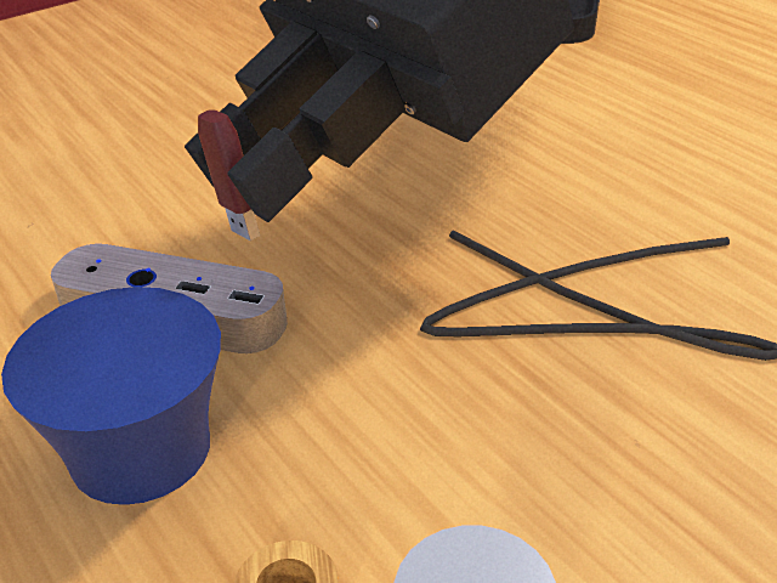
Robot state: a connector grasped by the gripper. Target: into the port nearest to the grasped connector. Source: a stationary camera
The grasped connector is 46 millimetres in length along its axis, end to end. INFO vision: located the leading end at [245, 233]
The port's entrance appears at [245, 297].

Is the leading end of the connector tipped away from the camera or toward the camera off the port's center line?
Toward
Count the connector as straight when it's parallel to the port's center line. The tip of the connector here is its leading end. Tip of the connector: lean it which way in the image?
Left
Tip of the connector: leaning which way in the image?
Right
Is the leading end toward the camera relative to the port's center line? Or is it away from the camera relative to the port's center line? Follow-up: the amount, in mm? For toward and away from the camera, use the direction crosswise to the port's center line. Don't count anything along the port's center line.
Toward, 2.0 mm
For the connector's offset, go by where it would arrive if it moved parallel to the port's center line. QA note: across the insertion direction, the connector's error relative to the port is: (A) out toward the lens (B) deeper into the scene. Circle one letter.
A
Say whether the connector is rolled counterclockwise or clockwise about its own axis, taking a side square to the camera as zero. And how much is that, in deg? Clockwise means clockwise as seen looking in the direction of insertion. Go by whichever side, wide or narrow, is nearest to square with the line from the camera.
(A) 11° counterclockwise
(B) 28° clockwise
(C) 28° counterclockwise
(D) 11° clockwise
C
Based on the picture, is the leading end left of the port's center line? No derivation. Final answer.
No
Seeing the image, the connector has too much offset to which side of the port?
The right
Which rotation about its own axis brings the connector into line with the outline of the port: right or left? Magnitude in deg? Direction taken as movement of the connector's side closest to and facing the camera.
Right, 29°
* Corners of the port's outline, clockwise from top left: [233, 290], [264, 295], [258, 303], [227, 298]
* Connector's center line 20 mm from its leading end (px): [232, 184]
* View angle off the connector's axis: 60°
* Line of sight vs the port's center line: 52°
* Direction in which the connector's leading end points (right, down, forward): [0.15, 0.80, 0.58]
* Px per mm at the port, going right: 2.7
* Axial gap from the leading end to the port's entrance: 29.6 mm
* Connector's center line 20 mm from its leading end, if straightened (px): [238, 185]
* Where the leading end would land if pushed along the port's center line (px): [255, 298]
